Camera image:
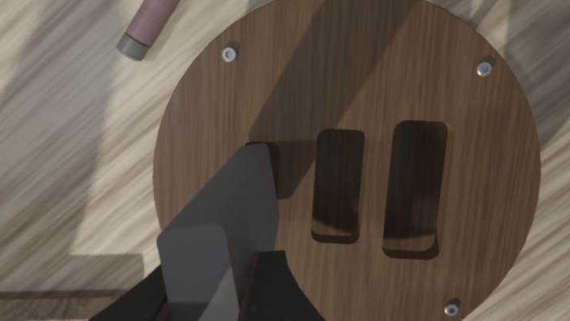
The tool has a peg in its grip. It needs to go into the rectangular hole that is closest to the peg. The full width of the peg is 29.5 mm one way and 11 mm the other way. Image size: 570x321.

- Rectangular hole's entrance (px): (260, 183)
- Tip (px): (259, 184)
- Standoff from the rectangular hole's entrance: 3.7 mm
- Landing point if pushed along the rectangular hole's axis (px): (260, 180)
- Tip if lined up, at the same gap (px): (259, 187)
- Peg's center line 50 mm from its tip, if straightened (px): (234, 256)
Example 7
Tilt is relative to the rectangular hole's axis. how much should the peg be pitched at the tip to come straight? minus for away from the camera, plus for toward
+2°
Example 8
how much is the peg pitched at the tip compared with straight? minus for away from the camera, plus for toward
-2°
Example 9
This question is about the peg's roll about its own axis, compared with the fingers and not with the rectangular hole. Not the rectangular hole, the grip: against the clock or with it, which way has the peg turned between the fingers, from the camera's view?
against
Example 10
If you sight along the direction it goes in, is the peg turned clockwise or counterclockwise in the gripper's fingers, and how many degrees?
Counterclockwise, 4 degrees
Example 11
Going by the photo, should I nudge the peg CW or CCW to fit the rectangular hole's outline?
Nudge it 12° CW.
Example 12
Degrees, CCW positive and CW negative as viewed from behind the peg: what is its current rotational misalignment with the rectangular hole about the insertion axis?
12°
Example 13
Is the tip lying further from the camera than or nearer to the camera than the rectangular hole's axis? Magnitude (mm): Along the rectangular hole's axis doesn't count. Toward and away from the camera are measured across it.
Nearer, 1.1 mm
